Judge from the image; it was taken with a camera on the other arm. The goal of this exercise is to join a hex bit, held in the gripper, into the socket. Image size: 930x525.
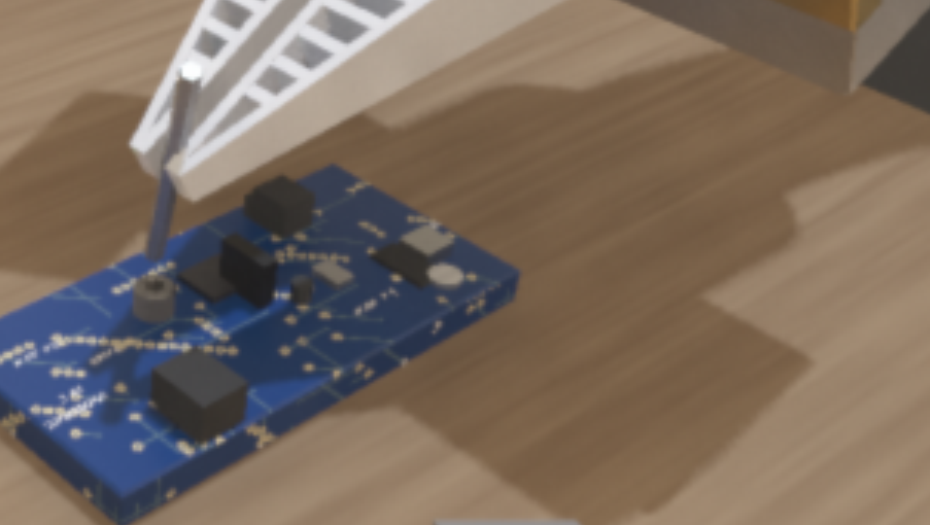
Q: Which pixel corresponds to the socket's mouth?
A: [154, 284]
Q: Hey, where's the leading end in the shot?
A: [153, 254]
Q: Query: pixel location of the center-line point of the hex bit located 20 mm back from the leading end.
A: [170, 172]
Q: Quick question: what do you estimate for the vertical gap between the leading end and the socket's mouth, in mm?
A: 6.4
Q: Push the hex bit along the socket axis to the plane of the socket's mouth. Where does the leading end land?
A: [152, 289]
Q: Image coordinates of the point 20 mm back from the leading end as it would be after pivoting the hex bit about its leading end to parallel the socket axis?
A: [158, 136]
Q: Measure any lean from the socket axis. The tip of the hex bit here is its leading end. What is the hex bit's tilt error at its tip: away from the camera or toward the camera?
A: The tip is off by 21° away from the camera.
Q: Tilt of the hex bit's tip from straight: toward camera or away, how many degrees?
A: Away, 21°
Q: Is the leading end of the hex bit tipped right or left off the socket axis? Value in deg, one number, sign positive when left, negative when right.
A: 5
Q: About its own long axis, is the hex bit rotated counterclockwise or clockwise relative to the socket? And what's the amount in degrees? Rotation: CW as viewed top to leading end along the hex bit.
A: Unclear from this view: somewhere between 28 degrees clockwise and 31 degrees counterclockwise. A closer look or another angle would help.
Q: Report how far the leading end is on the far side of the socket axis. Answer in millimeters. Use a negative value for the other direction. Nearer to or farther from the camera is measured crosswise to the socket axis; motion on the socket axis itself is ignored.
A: -1.3
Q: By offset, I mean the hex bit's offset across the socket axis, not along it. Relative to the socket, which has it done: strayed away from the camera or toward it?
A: toward
